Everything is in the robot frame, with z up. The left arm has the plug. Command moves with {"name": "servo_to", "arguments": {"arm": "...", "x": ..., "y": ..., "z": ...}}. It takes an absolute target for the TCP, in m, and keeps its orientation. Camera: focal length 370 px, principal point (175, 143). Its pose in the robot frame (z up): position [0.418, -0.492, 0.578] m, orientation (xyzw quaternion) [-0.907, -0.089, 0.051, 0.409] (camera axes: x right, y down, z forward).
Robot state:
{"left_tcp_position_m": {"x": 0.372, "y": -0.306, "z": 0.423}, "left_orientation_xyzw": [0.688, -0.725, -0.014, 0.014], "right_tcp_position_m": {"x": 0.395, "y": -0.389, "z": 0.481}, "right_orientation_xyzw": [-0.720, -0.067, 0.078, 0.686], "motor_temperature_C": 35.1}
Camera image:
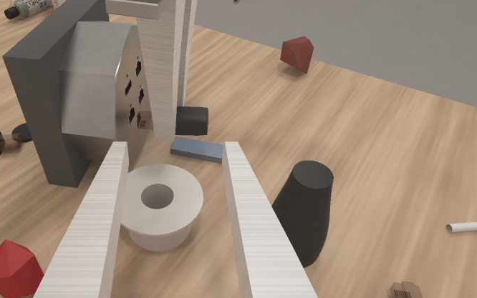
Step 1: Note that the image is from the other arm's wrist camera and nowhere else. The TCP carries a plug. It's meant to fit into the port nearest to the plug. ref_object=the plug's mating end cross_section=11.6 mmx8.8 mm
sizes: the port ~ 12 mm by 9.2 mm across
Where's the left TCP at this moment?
{"x": 0.372, "y": -0.306, "z": 0.423}
